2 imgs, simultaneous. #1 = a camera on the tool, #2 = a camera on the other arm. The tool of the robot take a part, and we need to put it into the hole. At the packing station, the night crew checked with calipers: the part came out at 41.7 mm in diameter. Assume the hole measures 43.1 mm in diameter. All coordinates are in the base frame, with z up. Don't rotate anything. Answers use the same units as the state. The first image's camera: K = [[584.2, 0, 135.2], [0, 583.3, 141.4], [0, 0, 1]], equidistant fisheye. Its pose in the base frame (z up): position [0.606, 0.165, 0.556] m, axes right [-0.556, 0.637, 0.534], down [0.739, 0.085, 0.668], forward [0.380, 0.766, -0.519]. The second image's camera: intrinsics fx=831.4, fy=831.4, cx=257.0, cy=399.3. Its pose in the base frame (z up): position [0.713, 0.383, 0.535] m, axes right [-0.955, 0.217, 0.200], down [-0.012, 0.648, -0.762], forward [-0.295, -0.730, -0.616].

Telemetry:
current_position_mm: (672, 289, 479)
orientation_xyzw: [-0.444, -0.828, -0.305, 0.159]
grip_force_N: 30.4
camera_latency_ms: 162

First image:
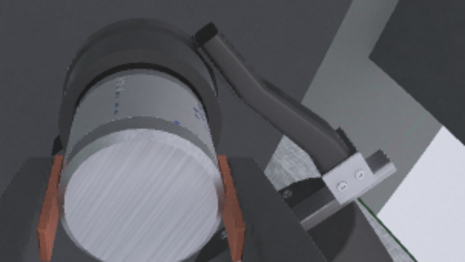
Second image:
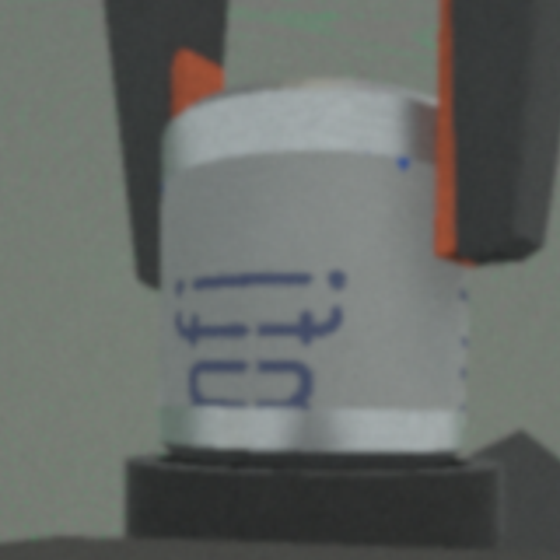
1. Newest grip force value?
30.4 N
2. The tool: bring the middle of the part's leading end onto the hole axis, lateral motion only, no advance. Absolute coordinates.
(672, 289, 479)
